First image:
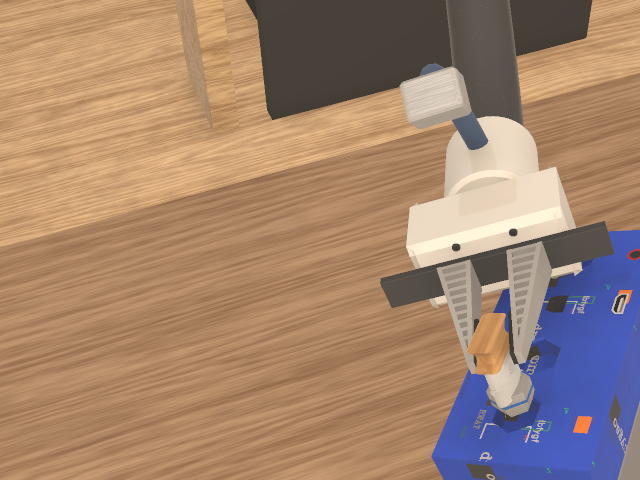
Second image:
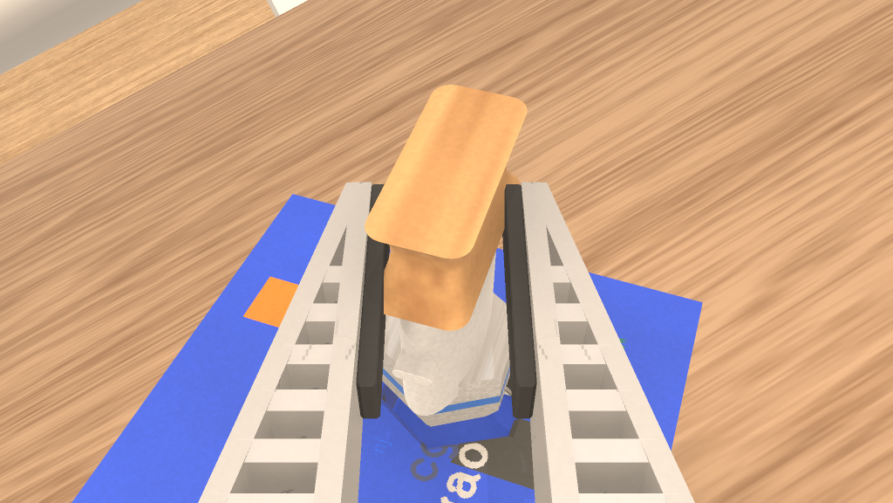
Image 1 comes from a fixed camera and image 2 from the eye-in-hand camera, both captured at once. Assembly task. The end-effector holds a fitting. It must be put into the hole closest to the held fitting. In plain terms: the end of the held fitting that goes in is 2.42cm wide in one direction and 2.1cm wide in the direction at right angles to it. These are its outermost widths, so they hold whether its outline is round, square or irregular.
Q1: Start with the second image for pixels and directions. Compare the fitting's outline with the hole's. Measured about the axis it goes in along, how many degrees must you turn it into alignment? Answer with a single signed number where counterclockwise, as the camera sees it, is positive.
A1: -2 degrees
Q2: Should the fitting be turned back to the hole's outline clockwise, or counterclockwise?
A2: clockwise
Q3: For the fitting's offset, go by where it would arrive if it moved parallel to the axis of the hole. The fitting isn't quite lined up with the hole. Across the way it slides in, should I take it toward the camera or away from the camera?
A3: away
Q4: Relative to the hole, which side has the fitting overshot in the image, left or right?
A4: Left
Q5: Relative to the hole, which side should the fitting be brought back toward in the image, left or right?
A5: Right
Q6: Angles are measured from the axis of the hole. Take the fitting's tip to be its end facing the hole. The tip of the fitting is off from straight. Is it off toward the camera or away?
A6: away
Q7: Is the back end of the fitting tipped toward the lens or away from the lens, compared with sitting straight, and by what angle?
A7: Toward the lens, 3°
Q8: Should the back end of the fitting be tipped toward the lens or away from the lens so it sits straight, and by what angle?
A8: Away from the lens, 3°
